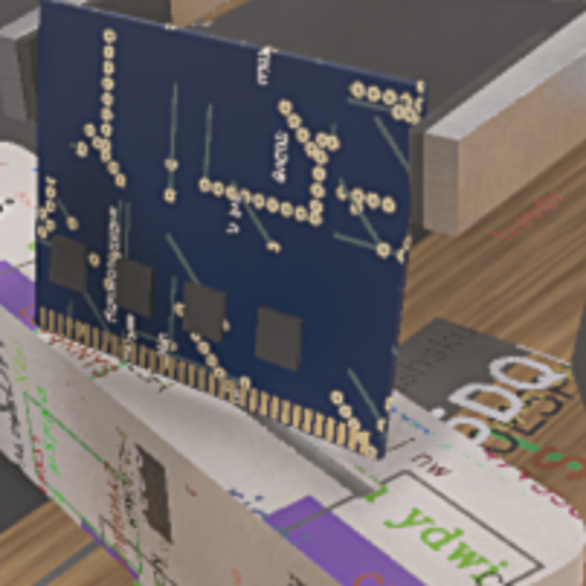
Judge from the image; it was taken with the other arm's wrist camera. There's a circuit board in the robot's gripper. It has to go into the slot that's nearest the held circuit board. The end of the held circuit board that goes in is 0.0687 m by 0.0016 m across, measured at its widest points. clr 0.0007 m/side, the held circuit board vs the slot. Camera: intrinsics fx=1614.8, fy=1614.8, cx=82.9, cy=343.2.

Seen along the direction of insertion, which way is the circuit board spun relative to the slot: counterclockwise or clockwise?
It's spun counterclockwise.
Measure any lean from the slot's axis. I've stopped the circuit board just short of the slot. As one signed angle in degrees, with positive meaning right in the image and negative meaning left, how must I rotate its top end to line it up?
-7°
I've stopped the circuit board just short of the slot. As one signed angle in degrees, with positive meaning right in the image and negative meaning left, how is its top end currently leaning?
7°
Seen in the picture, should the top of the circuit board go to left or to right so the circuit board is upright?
left
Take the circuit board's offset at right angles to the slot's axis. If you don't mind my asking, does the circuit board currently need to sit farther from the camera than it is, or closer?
farther
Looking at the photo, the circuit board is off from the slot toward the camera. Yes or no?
Yes
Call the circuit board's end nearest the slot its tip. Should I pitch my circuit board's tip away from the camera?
Yes.
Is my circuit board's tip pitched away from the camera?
No.
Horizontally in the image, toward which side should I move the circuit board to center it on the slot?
The right.
